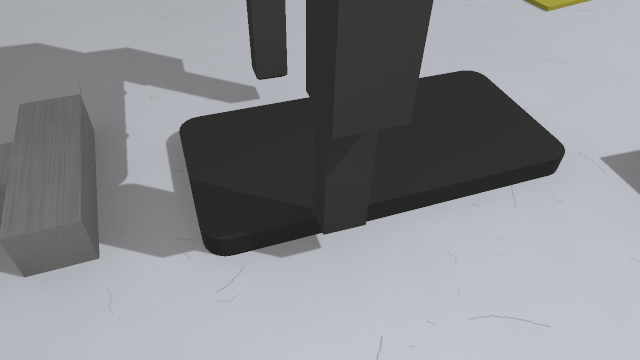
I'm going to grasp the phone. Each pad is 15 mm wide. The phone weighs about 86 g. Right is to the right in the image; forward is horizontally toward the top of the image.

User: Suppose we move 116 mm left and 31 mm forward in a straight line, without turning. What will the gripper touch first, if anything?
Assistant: The T-shaped solid steel part
